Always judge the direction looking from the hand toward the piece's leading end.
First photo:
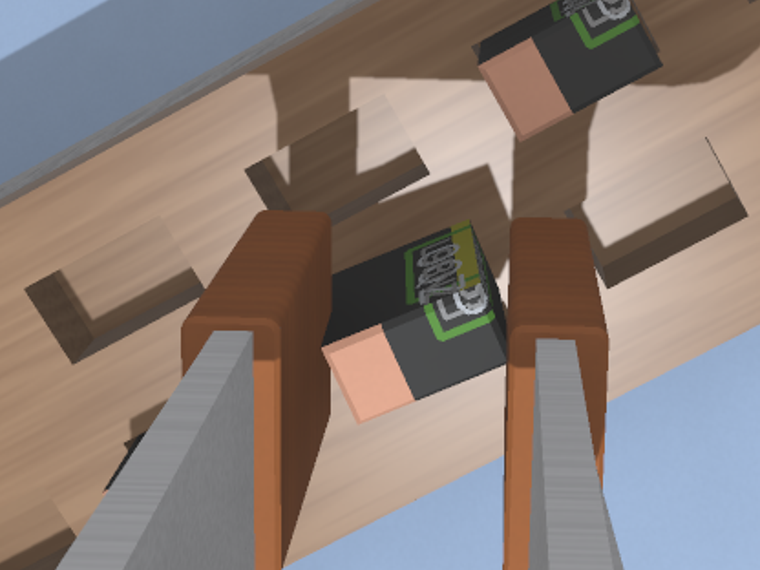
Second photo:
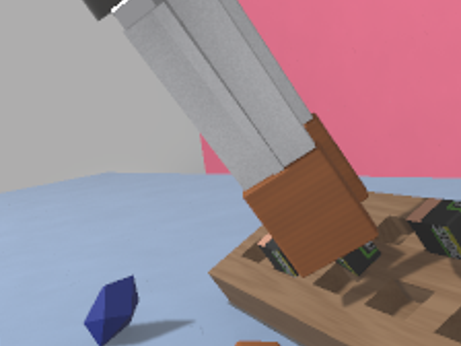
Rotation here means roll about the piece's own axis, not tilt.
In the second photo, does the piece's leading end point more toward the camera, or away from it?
Away
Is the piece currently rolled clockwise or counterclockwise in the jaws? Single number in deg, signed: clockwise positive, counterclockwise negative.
-23.0
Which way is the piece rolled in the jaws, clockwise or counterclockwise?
Counterclockwise
